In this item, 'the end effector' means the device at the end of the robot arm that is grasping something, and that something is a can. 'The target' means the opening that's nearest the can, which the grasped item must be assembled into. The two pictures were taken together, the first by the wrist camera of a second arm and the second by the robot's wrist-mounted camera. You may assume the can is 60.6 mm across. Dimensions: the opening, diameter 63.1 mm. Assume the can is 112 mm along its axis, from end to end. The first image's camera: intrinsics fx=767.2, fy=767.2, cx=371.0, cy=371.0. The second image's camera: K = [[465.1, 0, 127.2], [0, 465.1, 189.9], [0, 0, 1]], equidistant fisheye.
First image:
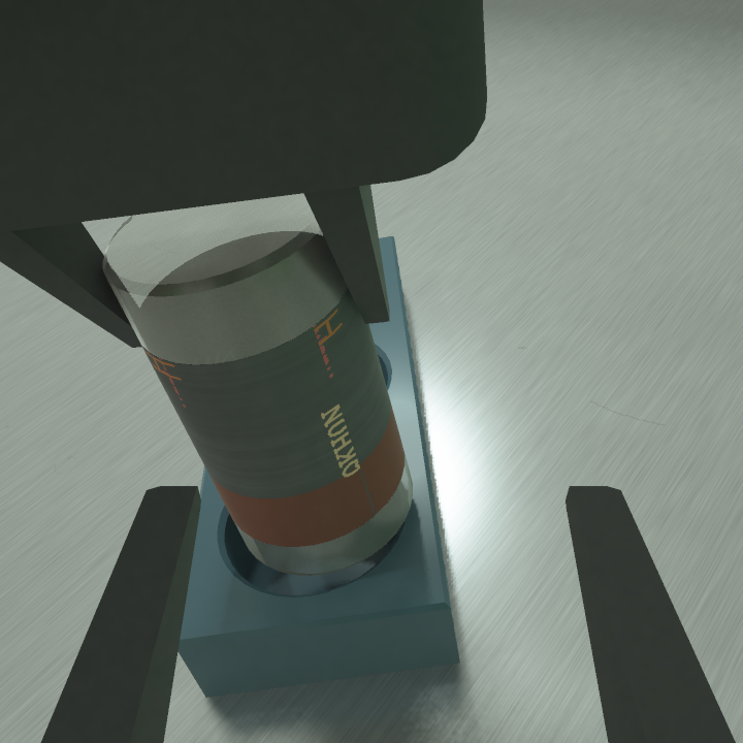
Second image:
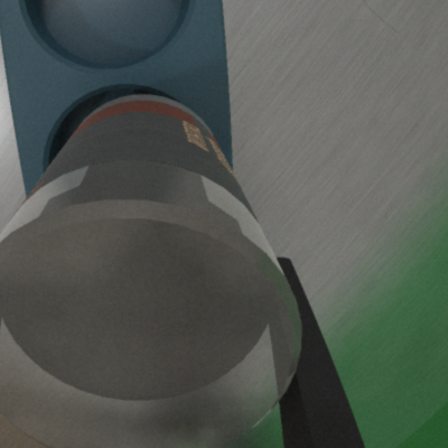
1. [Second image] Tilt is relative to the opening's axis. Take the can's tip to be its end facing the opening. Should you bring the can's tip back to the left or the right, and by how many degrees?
The left, 3°
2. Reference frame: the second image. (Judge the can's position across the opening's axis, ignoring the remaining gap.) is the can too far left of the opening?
no
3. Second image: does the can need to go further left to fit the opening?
yes
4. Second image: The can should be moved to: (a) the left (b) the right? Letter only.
a
